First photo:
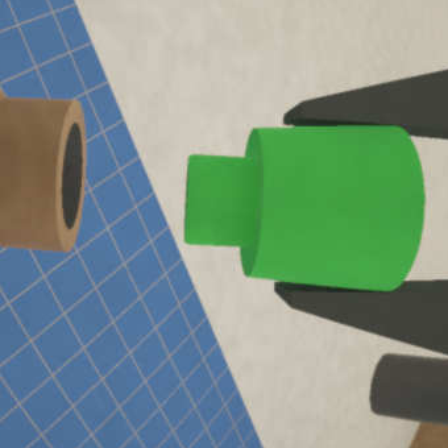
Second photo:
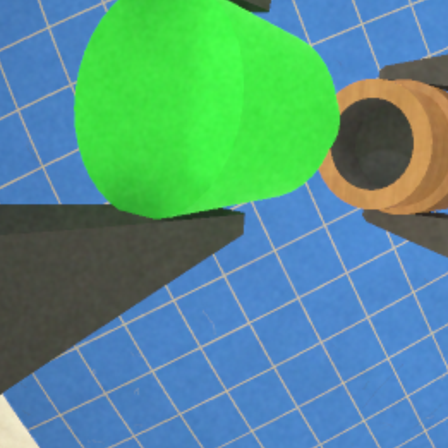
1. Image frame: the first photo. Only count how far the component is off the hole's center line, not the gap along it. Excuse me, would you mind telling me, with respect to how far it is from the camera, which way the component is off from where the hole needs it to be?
Too far from the camera
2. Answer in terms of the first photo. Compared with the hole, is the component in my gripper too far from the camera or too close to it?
It's too far from the camera.
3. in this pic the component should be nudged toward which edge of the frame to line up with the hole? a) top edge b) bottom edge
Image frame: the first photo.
a
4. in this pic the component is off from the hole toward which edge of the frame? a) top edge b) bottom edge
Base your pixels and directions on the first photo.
b
